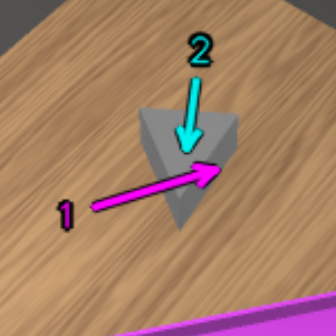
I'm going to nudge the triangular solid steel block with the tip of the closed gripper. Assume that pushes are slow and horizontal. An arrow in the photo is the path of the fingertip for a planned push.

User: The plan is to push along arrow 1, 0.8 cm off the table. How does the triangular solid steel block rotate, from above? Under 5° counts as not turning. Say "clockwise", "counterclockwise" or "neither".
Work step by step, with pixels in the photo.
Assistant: The push goes from [95, 206] to [215, 170].
In the photo, it goes mostly right.
The center of mass is at [185, 156]. Projected to the push's height, it's at [185, 164].
The push's line passes below the center of mass.
Pushing right, below the center of mass, turns it counterclockwise.
Answer: counterclockwise
